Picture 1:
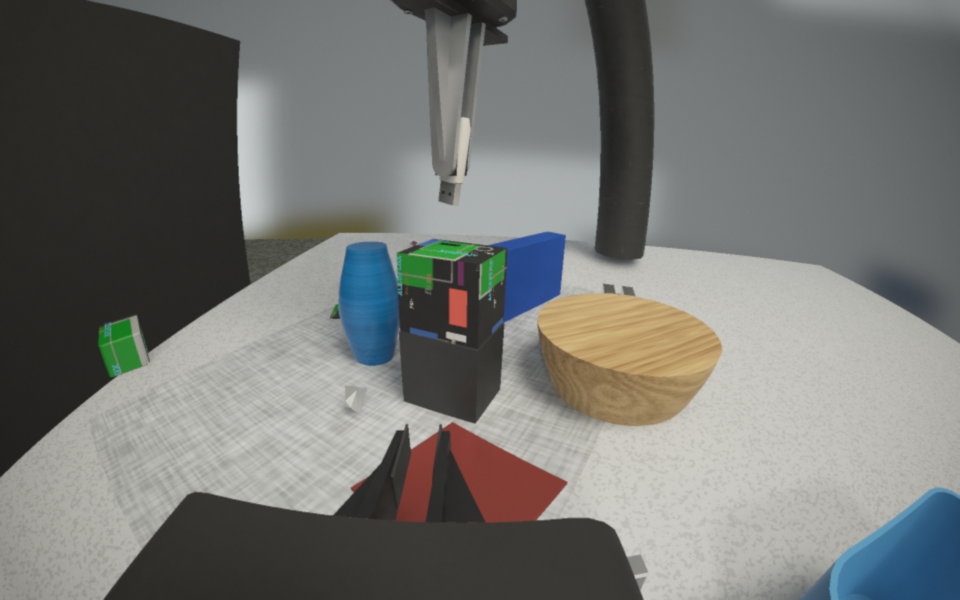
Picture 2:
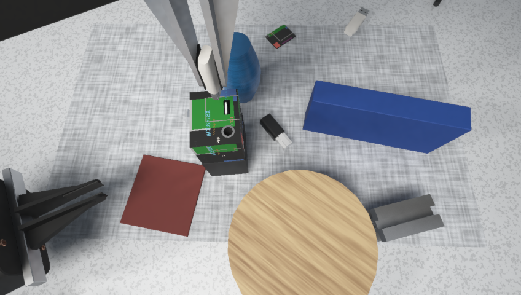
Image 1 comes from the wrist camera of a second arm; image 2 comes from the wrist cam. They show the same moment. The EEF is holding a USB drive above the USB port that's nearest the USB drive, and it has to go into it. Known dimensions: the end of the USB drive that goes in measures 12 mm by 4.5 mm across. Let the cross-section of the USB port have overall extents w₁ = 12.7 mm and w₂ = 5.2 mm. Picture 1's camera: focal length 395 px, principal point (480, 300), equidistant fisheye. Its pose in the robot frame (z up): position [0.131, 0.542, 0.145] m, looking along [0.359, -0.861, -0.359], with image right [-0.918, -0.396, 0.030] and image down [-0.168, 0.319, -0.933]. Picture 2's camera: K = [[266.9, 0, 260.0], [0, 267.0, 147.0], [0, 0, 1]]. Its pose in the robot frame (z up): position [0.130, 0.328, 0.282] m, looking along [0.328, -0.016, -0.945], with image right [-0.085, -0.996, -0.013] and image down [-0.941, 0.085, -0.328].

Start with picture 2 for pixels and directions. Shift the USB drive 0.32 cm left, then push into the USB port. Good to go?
No. That move goes the wrong way. Swing the USB drive's back end 7 deg farther from the camera, pivoting on its tip. Twist it 19 deg counterclockwise, as seen from its back end. Shift the USB drive 0.32 cm right. Then push it straight in.
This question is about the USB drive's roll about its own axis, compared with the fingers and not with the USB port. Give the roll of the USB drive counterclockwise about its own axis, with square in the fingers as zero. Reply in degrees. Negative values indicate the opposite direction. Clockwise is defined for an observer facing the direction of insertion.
-14
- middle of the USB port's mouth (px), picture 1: (450, 244)
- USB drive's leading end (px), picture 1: (448, 203)
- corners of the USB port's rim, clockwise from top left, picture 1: (438, 244), (442, 242), (462, 244), (458, 246)
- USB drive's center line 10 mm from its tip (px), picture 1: (450, 185)
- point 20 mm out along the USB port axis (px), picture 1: (450, 209)
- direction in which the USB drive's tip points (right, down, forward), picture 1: [-0.14, 0.91, 0.39]
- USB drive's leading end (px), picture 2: (217, 92)
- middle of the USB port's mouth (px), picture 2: (226, 107)
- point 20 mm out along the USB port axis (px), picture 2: (223, 94)
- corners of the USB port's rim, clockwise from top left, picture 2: (223, 100), (229, 99), (230, 114), (223, 114)
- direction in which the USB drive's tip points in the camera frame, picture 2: [-0.01, 0.22, 0.98]
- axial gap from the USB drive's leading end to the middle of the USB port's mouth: 2.38 cm
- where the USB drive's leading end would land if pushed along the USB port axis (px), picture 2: (222, 107)
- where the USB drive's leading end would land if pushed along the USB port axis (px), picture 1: (447, 245)
